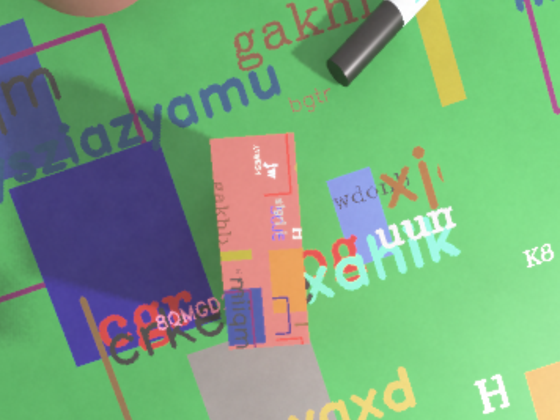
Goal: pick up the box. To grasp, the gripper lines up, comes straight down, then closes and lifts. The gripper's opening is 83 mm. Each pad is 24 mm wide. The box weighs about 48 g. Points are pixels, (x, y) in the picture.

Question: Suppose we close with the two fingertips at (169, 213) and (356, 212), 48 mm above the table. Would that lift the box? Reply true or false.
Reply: true
